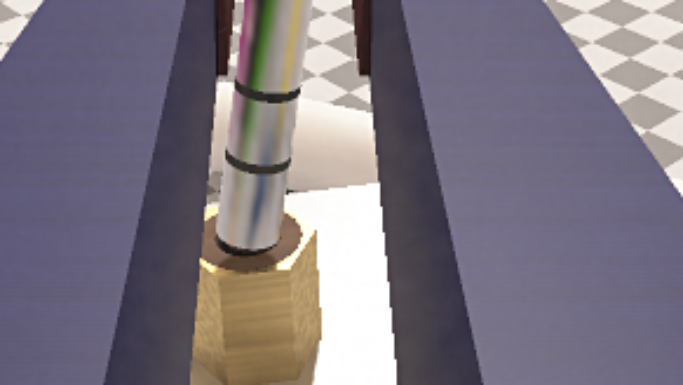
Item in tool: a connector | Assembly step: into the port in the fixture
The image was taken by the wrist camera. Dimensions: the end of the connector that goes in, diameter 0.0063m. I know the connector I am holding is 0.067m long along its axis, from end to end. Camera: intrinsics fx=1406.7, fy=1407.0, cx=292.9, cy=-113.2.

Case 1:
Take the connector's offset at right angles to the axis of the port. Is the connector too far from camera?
No
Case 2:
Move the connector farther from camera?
Yes
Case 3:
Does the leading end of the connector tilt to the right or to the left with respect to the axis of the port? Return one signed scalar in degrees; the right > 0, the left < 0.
-11
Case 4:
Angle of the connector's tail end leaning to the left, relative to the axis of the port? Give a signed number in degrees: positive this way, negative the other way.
-11
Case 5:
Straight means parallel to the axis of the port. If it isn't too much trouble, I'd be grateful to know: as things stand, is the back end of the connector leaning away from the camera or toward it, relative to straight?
Away
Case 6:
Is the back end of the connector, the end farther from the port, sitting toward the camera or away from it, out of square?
Away from it
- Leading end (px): (246, 240)
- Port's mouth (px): (247, 237)
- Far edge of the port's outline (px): (246, 218)
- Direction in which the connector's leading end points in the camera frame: [-0.13, 0.95, 0.28]
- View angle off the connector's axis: 59°
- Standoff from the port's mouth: 1.8 mm
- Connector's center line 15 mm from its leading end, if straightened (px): (235, 107)
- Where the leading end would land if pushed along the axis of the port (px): (248, 255)
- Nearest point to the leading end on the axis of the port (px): (246, 222)
